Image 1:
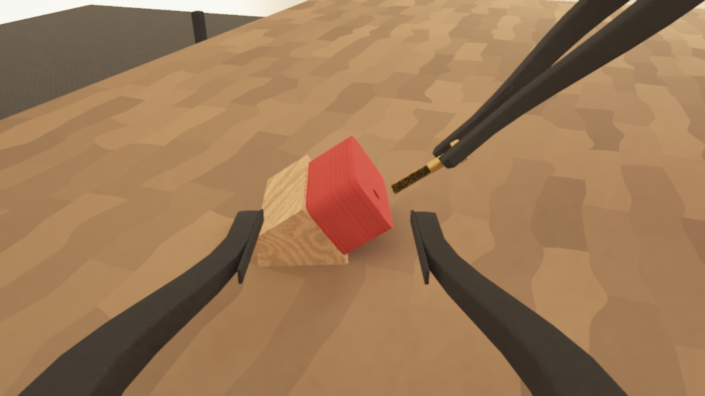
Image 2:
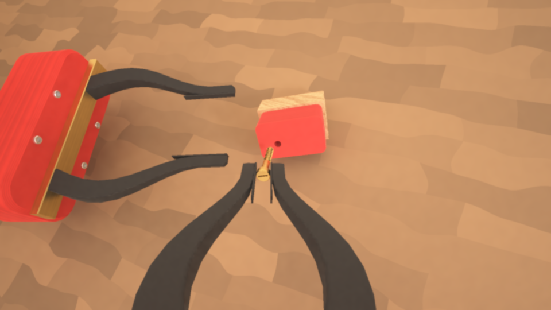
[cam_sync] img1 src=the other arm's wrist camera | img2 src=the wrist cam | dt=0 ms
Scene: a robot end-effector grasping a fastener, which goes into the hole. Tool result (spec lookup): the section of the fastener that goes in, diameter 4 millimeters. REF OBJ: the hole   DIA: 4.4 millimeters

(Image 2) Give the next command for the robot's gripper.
Shift the fastener 3.5 mm right and 1.4 mm closer to the camera. Then push it straight in.
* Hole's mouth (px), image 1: (376, 194)
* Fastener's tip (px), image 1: (392, 189)
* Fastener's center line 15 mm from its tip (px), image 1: (430, 167)
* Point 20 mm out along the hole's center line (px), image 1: (425, 165)
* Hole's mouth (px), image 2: (277, 143)
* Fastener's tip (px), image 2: (270, 149)
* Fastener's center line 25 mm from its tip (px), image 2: (263, 173)
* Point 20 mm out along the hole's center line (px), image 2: (273, 160)
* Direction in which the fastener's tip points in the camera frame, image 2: [0.13, -0.52, 0.85]
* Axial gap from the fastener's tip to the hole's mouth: 6.5 mm
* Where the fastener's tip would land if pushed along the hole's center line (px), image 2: (271, 144)
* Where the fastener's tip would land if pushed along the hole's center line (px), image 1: (376, 199)

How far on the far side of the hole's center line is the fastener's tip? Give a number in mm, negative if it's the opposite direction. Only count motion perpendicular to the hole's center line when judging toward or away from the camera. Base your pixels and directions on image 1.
-3.4

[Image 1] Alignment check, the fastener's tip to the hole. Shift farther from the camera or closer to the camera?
Farther
